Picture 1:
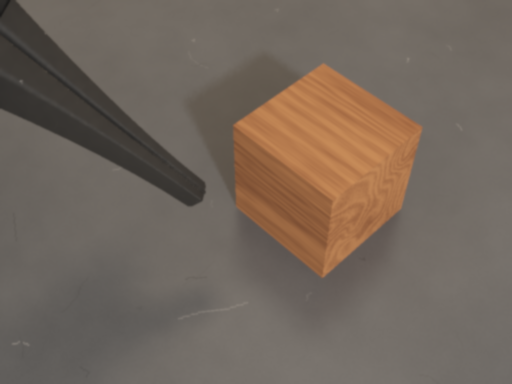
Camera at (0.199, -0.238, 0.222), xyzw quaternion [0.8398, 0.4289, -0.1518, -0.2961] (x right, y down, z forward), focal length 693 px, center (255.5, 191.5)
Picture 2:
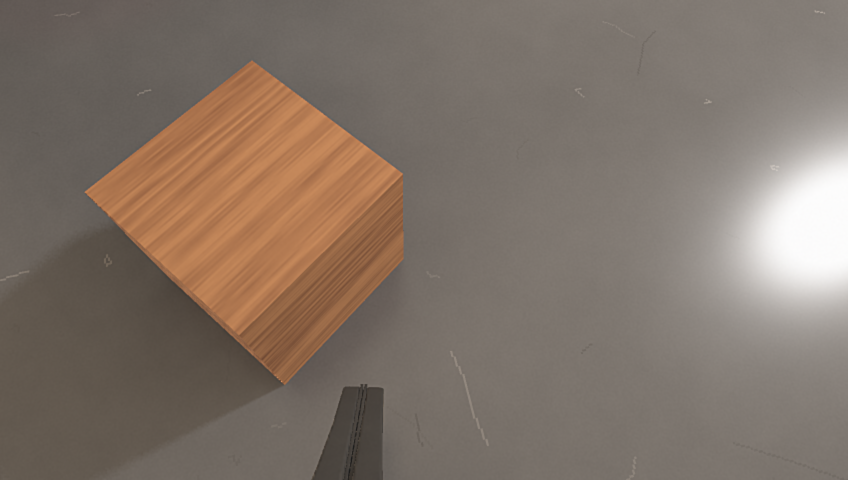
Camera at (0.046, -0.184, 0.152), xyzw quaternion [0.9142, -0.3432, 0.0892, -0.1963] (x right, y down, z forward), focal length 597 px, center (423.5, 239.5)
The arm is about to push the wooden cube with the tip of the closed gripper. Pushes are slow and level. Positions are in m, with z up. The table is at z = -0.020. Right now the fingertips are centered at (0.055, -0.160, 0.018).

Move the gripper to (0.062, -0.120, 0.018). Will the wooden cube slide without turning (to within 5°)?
Yes.
